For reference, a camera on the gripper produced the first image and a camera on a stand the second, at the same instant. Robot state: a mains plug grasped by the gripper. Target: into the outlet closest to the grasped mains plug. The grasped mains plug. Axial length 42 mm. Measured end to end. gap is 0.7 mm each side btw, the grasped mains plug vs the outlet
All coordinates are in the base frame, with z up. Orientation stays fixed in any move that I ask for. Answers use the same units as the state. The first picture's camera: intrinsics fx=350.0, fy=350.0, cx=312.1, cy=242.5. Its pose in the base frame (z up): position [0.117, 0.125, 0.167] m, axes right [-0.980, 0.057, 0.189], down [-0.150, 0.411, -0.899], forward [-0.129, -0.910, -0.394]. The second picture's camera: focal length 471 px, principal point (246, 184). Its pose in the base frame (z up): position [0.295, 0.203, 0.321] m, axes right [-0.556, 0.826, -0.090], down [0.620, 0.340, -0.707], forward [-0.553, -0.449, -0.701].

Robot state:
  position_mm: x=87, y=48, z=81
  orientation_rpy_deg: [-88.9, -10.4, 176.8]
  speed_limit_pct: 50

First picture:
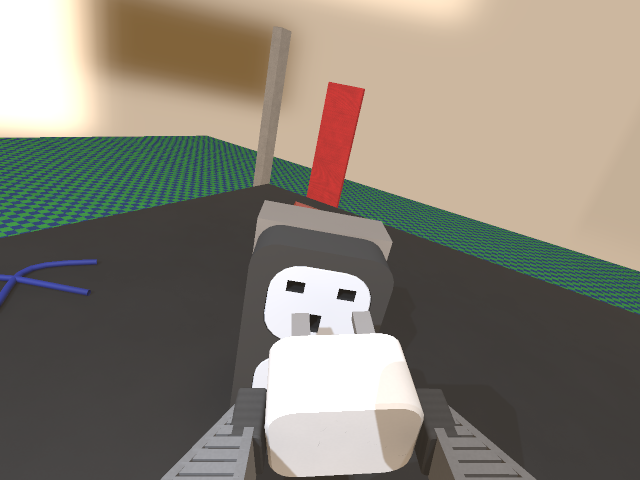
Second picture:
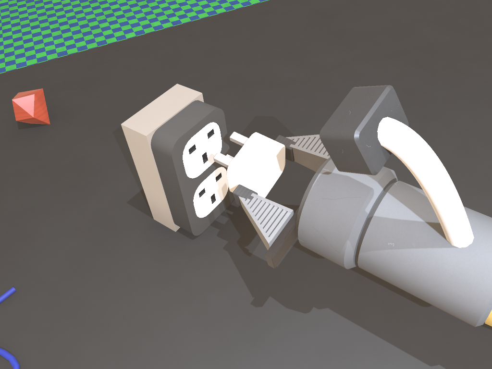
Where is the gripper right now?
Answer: x=87, y=48, z=81
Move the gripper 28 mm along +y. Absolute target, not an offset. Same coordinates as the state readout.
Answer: x=87, y=76, z=81
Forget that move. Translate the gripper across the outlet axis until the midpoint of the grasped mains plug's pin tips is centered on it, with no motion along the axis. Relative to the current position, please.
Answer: x=4, y=0, z=-3
